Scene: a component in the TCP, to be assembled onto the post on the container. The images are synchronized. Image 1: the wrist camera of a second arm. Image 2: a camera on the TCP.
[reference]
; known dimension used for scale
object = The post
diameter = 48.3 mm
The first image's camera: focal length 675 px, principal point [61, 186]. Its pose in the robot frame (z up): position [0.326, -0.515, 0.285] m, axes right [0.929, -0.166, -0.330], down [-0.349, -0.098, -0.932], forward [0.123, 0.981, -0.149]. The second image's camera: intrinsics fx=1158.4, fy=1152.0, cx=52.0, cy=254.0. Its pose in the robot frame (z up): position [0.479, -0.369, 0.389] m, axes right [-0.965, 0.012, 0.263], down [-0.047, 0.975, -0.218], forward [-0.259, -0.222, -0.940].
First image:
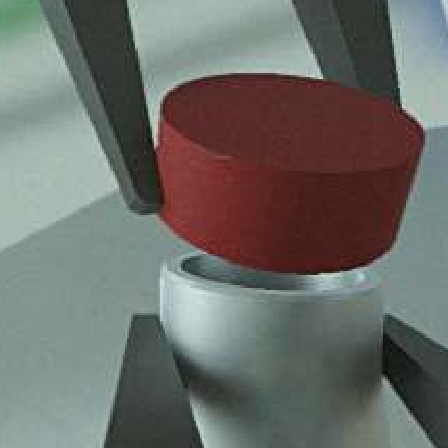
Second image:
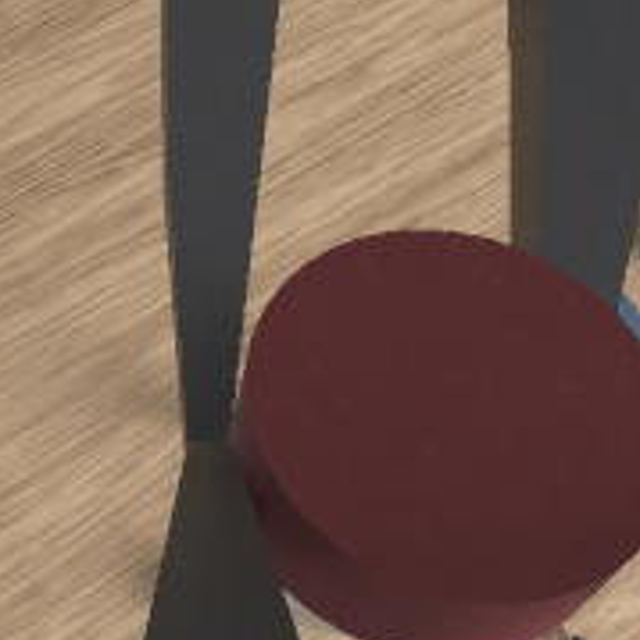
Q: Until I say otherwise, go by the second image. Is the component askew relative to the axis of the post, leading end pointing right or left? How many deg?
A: left, 3°
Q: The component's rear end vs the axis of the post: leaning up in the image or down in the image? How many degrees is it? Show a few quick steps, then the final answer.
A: Leading end at [415, 472]
20 mm back along its center line: [452, 404]
If it were straight, that would be at [451, 466]
The difference has a component of 62.9 px up in the image
At about 8.07 px/mm, that's 62.9 / 8.07 = 7.8 mm
Its rear end leans asin(7.8 / 20) = 23° that way, so its leading end points down in the image
So: up, 23°
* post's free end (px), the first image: [268, 268]
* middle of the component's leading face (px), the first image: [270, 206]
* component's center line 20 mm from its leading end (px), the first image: [285, 124]
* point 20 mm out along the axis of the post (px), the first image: [271, 181]
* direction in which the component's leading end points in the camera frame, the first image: [-0.01, 0.88, 0.48]
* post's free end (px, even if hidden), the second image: [392, 476]
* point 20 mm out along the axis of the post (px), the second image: [422, 471]
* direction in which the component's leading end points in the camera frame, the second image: [0.02, 0.58, 0.81]
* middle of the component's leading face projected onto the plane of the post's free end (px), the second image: [394, 475]
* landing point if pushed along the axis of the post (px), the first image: [267, 268]
